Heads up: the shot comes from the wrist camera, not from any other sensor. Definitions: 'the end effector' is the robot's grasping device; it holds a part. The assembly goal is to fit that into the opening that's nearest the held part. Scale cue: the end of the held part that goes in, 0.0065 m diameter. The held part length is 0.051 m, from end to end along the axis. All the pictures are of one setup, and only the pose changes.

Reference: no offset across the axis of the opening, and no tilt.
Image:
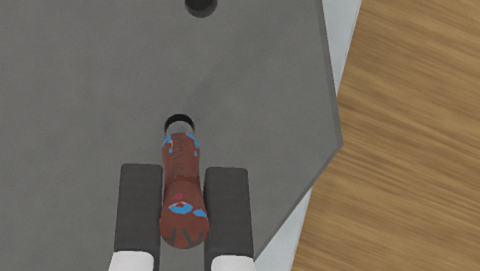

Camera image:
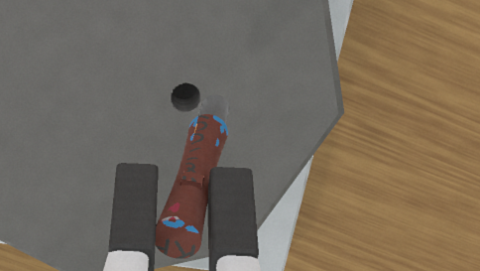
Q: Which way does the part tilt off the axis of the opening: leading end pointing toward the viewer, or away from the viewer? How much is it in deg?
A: toward, 8°

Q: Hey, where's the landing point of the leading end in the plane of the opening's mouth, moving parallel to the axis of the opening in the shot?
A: (211, 93)

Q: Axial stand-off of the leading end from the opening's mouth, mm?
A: 12 mm

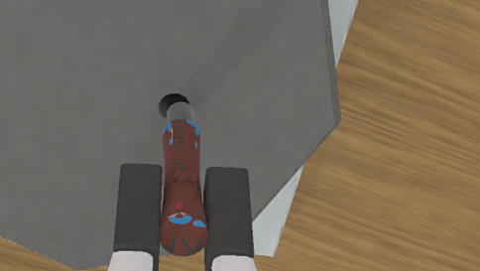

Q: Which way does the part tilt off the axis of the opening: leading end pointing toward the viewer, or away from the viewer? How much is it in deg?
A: away, 5°

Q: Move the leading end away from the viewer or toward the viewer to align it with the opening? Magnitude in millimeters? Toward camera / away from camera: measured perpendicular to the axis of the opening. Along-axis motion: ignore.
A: 0 mm

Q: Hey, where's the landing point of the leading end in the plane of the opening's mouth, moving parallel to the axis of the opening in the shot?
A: (180, 108)

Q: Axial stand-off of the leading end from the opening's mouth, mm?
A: 3 mm

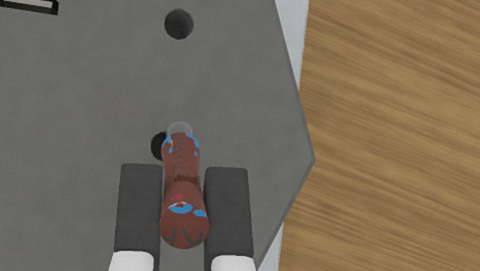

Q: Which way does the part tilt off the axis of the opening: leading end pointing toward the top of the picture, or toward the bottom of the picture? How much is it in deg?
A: up, 22°

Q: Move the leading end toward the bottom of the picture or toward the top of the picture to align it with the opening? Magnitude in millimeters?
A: down, 3 mm

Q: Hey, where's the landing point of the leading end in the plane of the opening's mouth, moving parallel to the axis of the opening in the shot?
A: (173, 135)

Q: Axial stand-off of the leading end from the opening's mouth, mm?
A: Unclear from nearly end-on: roughly 0 to 10 mm. A side view would help.

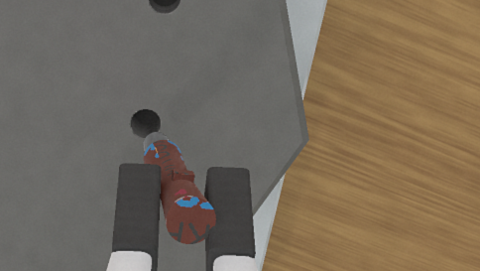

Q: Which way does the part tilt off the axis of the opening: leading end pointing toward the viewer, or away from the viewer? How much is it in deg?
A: away, 5°

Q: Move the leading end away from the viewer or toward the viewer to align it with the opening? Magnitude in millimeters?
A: toward, 3 mm

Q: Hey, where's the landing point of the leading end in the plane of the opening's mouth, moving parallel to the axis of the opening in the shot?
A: (156, 137)

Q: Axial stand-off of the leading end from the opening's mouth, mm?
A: 5 mm

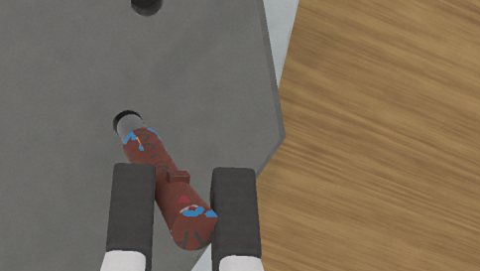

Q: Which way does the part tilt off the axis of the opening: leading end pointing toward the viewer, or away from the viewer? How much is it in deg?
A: toward, 4°

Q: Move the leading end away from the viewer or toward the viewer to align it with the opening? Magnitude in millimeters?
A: away, 2 mm

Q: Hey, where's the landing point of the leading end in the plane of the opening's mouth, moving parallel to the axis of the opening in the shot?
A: (128, 116)

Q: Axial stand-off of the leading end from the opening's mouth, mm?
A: 8 mm
